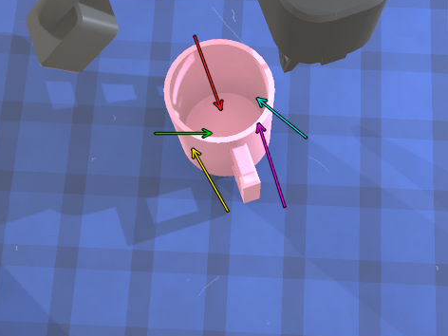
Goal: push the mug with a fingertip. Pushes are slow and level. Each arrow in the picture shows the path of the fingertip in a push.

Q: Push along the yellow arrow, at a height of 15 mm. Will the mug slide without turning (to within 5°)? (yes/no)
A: no
